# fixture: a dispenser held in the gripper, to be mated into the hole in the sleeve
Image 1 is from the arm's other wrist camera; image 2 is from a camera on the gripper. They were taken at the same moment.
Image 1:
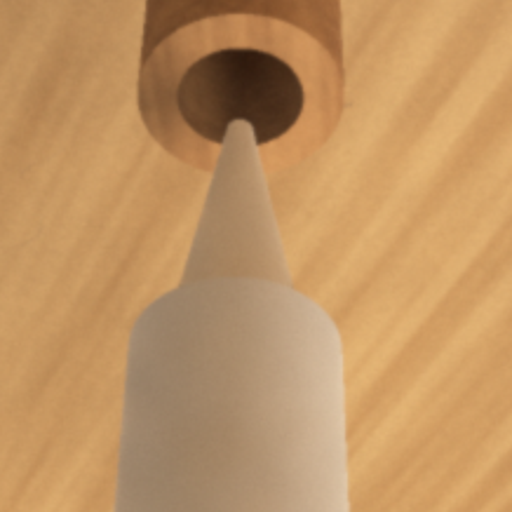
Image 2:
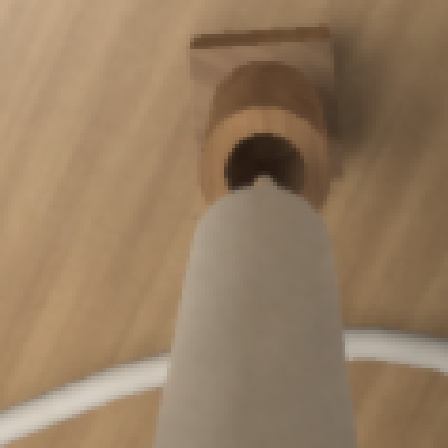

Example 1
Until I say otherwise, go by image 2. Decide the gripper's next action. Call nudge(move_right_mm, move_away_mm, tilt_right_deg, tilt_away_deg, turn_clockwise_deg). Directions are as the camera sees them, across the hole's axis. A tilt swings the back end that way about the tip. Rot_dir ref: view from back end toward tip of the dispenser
nudge(0.0, -0.2, 0, 0, 0)
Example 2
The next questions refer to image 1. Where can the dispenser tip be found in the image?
[239, 129]
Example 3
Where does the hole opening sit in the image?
[240, 98]
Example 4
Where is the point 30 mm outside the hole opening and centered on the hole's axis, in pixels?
[230, 412]
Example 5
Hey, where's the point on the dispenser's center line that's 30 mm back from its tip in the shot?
[232, 458]
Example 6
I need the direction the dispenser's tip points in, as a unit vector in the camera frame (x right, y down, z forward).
[0.04, -0.71, 0.71]
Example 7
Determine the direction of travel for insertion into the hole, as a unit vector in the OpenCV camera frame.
[0.05, -0.71, 0.70]
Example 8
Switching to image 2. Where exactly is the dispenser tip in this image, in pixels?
[264, 184]
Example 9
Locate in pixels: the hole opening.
[265, 172]
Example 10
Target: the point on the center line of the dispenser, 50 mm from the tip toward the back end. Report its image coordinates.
[257, 403]
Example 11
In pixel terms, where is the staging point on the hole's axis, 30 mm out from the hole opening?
[263, 272]
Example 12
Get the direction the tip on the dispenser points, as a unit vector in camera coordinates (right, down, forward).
[0.05, -0.08, 1.00]
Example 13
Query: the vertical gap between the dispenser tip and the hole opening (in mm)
3.7 mm
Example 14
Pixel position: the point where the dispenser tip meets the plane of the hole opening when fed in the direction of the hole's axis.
[264, 174]
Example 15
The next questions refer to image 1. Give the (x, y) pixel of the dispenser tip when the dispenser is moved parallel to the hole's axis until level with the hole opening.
[240, 97]
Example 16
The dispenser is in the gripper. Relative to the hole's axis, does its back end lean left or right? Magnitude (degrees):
0°
